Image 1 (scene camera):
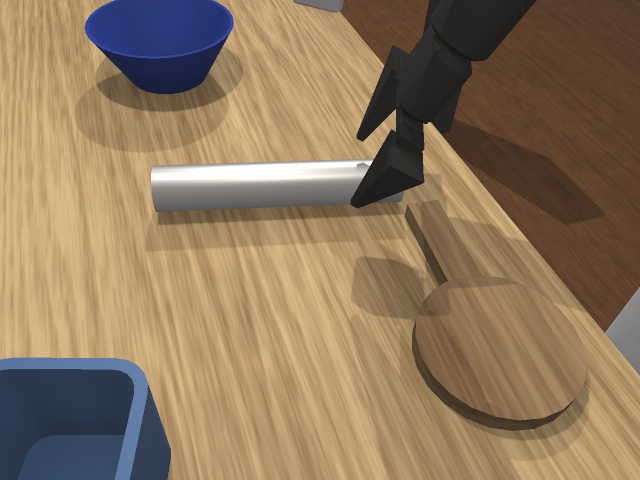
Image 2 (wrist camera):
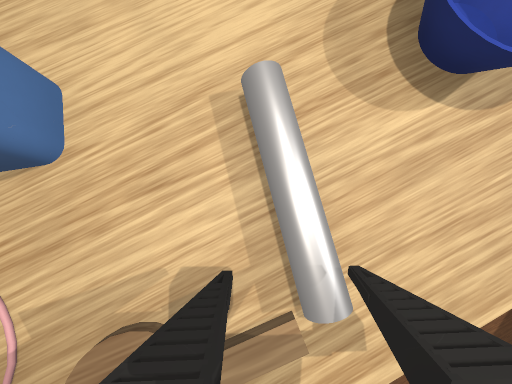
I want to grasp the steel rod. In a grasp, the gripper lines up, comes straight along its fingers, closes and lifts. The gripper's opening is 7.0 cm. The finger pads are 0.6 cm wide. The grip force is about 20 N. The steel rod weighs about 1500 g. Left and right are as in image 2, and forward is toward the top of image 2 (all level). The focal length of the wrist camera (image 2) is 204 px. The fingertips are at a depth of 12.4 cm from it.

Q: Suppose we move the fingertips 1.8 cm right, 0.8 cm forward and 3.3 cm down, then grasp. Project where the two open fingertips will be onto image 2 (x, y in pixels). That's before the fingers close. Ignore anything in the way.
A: [260, 252] and [350, 248]

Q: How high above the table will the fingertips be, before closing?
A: 1.6 cm

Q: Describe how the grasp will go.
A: It swings in the fingers, since they grip too far from its center of mass.
